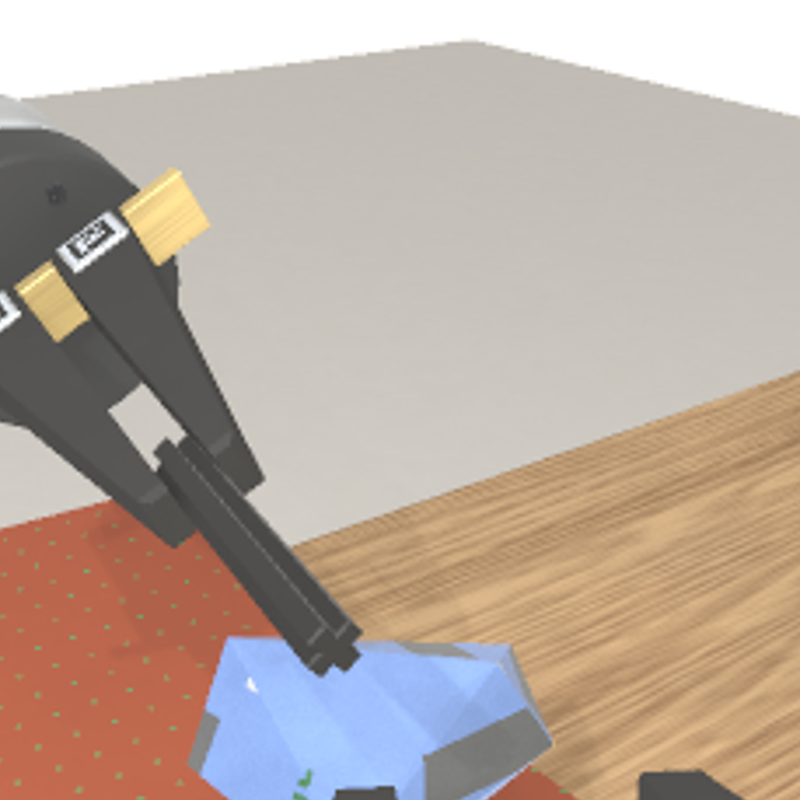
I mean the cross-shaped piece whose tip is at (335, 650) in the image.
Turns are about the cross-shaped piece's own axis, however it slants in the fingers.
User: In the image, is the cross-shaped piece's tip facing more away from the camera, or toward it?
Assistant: Toward
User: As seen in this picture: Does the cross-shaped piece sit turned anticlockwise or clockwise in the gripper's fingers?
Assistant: Anticlockwise
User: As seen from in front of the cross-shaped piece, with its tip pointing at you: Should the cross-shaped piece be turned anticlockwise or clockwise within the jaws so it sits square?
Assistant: Clockwise
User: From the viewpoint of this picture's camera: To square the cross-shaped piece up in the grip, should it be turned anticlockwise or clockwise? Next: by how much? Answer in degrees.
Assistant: 14° clockwise
